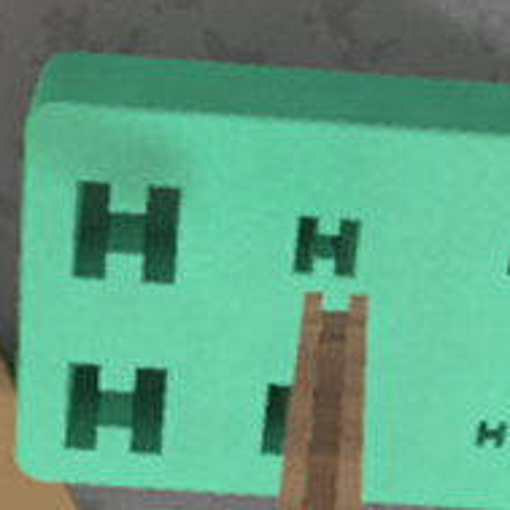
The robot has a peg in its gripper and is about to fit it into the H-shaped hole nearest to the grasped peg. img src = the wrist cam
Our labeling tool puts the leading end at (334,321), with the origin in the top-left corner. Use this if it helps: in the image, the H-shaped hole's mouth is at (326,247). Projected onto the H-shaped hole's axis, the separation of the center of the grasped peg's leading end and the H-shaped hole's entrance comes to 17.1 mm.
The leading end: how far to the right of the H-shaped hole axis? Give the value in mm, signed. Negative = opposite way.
-1.0
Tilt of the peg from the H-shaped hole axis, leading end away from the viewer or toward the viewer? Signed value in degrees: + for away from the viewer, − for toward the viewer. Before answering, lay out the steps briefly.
Leading end at (334,321)
30 mm back along its center line: (326,434)
If it were straight, that would be at (359,438)
The difference has a component of 9.2 px toward the viewer
At about 7.82 px/mm, that's 9.2 / 7.82 = 1.2 mm
Its back end leans asin(1.2 / 30) = 2° that way, so its leading end points away from the viewer
Final answer: +2
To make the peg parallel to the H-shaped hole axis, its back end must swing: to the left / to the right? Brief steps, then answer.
Leading end at (334,321)
30 mm back along its center line: (326,434)
If it were straight, that would be at (359,438)
The difference has a component of 32.0 px to the left
At about 9.07 px/mm, that's 32.0 / 9.07 = 3.5 mm
Its back end leans asin(3.5 / 30) = 7° that way, so its leading end points to the right
Final answer: right
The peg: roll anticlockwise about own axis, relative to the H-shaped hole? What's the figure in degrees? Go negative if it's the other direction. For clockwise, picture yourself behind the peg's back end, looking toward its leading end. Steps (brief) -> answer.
Across its leading end, its midline runs from (303,320) to (366,323)
Matched to the H-shaped hole, that would run from (303,317) to (366,325)
So it's rolled about 4° anticlockwise
Final answer: +4
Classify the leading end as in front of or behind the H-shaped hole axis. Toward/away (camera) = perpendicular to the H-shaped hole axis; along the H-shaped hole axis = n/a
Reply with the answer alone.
behind
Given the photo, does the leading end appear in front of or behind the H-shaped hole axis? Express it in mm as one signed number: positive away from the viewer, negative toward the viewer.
+3.1
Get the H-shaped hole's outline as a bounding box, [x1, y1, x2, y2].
[292, 217, 360, 277]
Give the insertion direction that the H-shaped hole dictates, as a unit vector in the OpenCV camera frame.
[0.00, -0.44, 0.90]
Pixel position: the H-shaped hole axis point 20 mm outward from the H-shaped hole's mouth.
(339,308)
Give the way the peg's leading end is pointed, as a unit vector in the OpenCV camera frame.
[0.12, -0.43, 0.90]
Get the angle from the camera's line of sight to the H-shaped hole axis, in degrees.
23
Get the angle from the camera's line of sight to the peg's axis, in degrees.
25
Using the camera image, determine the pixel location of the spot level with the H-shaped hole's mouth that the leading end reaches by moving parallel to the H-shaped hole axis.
(323,268)
